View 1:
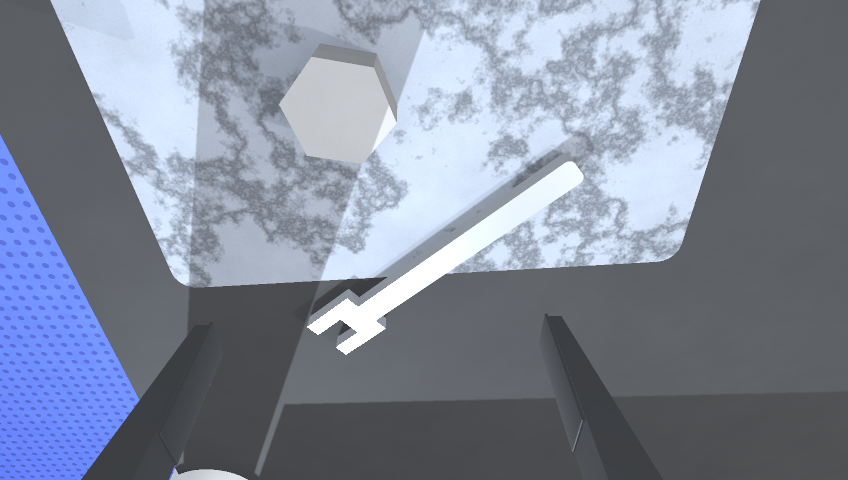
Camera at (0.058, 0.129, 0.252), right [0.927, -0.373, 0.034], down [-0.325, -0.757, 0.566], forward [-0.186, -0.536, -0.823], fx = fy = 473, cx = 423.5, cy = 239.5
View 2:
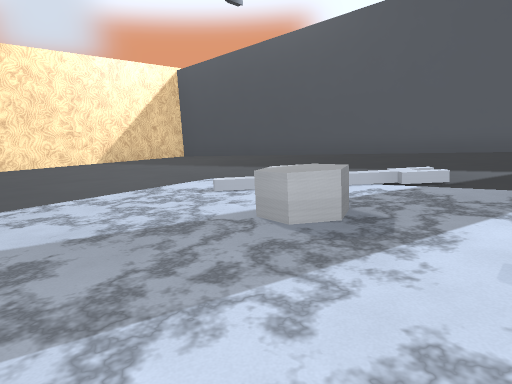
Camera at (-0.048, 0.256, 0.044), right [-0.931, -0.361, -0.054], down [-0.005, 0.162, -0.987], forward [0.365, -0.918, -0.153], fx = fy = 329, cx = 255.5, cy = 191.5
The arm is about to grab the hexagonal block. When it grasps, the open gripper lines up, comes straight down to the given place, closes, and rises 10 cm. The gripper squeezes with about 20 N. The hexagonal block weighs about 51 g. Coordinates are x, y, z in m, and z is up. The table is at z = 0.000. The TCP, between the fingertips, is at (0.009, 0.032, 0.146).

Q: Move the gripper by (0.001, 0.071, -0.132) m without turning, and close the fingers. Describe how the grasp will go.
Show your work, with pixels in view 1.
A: Open fingertips: (221, 25) and (440, 23)
Their height above the table: 0.014 m
Way in: clear.
Between the pads: nothing. They close 0.004 m to the side of it.
Answer: The fingers miss it, and close on air.
